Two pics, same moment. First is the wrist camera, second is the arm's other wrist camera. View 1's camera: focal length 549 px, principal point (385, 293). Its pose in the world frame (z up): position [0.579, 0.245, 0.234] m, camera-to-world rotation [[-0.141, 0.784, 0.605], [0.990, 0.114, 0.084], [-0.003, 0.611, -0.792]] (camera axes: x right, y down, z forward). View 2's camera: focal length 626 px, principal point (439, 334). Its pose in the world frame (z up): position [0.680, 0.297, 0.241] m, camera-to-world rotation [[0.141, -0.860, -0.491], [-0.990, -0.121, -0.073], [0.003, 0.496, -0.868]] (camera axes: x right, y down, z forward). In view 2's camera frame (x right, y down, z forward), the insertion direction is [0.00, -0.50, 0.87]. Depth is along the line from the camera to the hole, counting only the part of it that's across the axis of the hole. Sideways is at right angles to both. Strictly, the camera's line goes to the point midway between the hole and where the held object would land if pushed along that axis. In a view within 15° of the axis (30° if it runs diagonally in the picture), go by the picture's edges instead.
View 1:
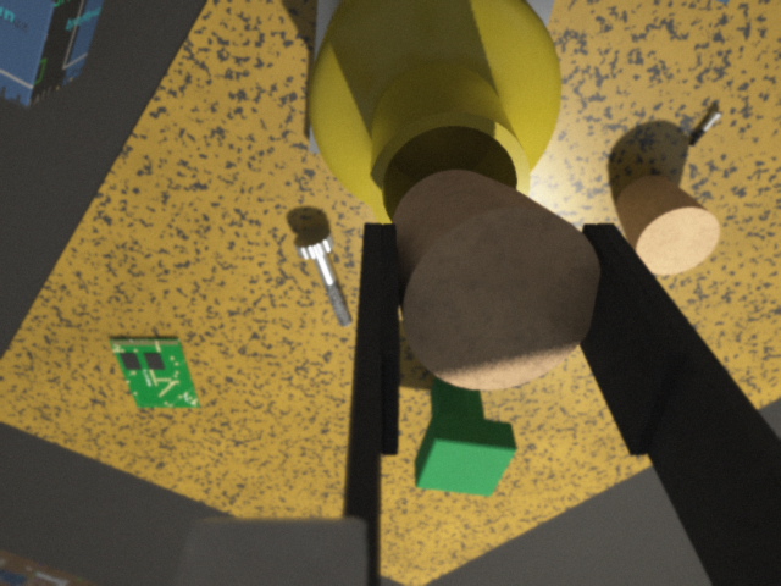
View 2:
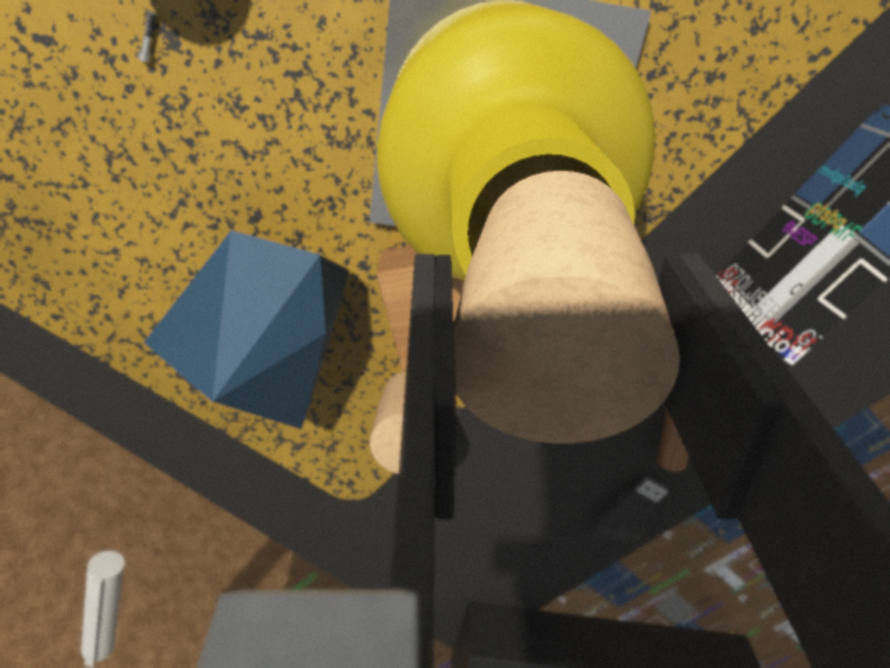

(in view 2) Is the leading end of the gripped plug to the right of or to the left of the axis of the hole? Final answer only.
Right
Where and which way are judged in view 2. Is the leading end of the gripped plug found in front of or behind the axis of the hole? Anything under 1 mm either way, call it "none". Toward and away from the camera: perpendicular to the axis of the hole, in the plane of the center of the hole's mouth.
In front
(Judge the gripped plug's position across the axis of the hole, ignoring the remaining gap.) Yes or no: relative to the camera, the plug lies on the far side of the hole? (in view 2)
No
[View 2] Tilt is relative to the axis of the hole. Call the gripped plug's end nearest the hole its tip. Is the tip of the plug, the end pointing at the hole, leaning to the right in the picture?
Yes
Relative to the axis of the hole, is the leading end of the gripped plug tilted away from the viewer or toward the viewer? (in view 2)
Toward
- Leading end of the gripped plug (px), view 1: (451, 230)
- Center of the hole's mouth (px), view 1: (449, 191)
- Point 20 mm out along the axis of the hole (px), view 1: (457, 236)
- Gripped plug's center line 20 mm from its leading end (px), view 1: (476, 266)
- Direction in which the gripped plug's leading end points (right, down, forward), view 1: [-0.13, -0.44, 0.89]
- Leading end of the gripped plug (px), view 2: (556, 237)
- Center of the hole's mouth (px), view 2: (543, 230)
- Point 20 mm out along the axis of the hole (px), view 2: (559, 269)
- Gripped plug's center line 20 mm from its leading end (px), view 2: (557, 301)
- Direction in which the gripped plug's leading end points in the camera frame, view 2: [0.13, -0.65, 0.75]
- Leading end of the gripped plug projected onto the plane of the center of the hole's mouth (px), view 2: (546, 215)
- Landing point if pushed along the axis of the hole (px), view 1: (446, 203)
